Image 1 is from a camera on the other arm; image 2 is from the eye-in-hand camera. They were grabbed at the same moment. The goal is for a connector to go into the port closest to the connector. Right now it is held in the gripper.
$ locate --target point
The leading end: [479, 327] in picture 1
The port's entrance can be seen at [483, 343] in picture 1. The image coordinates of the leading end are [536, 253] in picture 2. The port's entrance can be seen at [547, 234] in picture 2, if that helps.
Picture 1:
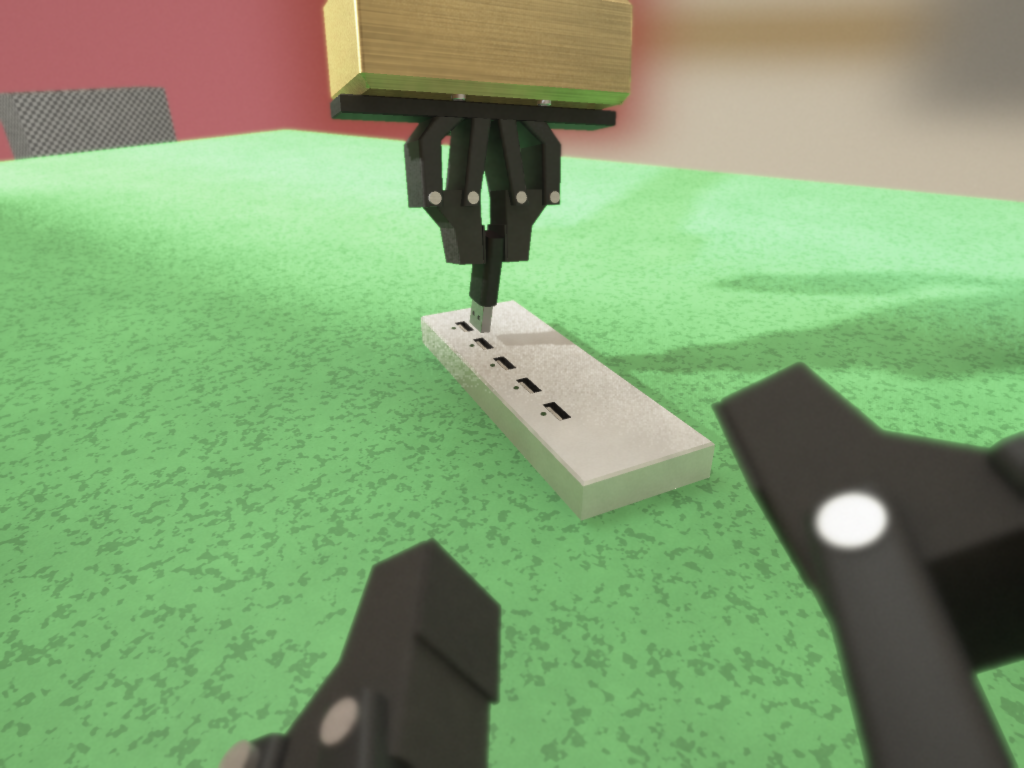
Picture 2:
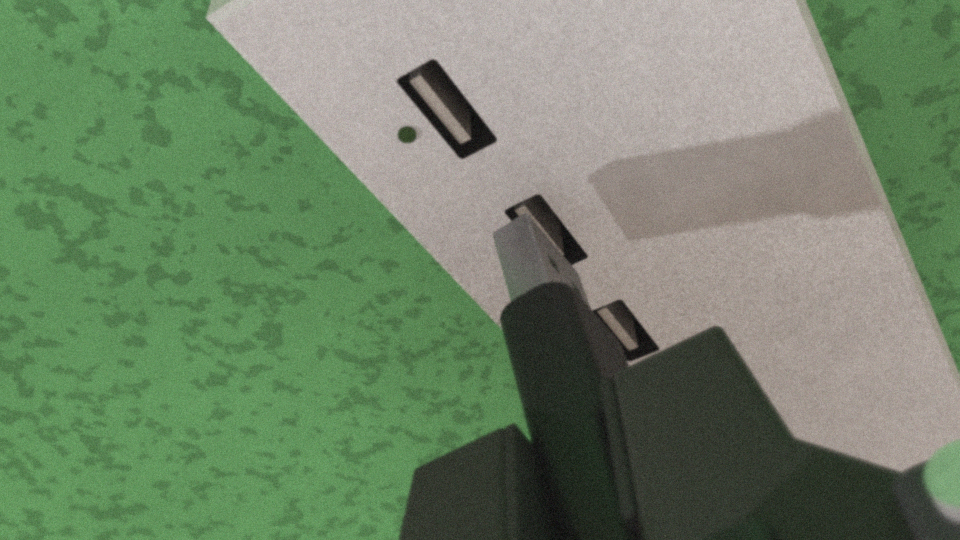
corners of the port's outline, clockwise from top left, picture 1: [472, 339], [482, 337], [494, 348], [483, 350]
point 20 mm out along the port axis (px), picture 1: [482, 299]
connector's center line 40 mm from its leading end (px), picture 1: [490, 234]
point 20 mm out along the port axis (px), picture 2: [564, 368]
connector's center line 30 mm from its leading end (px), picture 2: [608, 477]
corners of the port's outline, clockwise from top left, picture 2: [502, 210], [539, 192], [589, 257], [554, 273]
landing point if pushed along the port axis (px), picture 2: [532, 216]
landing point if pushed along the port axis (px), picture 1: [479, 340]
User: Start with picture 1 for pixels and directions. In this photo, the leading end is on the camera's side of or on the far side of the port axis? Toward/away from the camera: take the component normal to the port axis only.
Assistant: far side
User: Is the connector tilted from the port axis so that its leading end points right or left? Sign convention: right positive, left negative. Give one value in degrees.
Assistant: -8.0
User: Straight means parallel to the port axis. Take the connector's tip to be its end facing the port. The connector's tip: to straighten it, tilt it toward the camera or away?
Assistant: Away, by 1.8°.
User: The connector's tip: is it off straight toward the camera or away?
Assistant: Toward, by 1.8°.
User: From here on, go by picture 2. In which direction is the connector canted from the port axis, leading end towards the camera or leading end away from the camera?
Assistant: away
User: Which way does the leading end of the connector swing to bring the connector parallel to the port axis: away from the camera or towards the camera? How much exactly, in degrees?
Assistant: towards, 2.0°
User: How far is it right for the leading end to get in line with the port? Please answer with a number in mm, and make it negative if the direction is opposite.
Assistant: +1
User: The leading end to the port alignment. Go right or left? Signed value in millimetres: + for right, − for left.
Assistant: +1
